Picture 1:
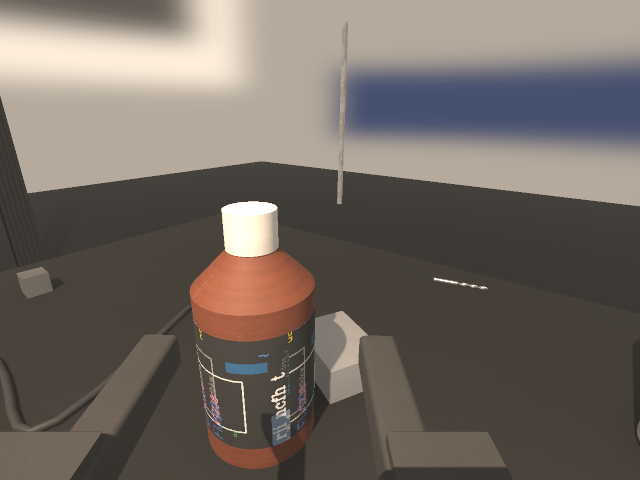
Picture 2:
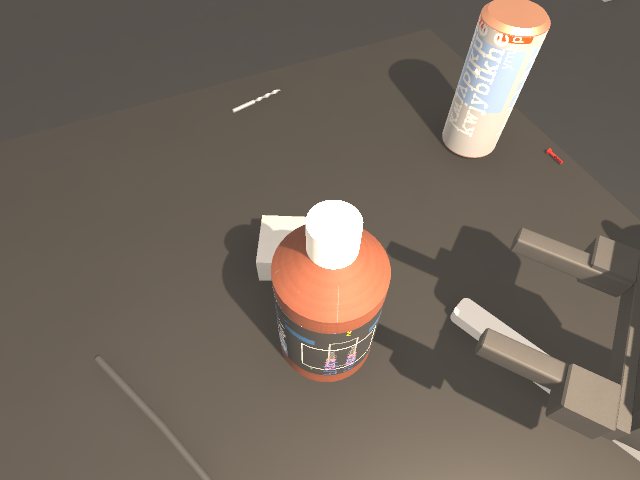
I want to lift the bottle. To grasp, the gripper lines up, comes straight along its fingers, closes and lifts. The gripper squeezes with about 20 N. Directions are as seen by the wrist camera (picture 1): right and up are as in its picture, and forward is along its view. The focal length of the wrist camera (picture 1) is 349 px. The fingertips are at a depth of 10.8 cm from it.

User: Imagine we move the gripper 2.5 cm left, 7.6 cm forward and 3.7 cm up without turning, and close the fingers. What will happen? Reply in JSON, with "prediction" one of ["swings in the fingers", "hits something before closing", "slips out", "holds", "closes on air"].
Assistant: {"prediction": "holds"}
